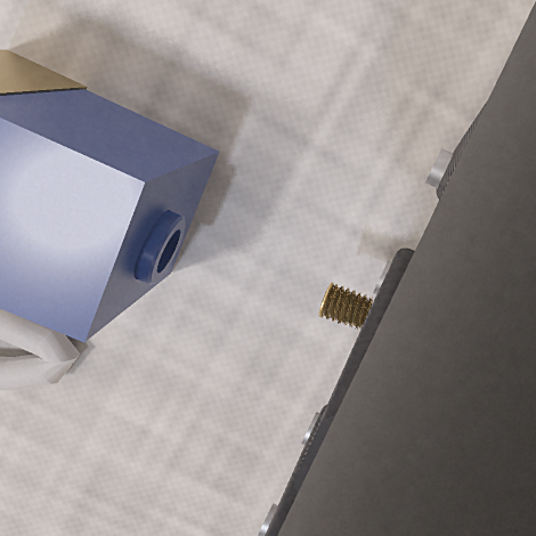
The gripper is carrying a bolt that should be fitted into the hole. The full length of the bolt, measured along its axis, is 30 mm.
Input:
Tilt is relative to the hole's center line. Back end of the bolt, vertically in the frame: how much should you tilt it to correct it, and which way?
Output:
4°, down
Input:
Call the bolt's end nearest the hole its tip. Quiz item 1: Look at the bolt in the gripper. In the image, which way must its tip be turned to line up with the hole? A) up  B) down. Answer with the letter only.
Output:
A
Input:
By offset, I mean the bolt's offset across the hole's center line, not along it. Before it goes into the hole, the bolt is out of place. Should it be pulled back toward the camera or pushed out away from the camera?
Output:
Pushed out
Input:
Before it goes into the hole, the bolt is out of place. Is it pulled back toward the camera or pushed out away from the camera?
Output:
Pulled back
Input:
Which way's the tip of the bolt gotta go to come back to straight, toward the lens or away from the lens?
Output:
Toward
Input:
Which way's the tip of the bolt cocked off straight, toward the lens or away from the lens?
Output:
Away
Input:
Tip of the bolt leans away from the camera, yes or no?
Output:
Yes
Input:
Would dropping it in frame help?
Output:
Yes
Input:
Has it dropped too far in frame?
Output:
No
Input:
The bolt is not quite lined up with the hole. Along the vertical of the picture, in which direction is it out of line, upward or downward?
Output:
Upward
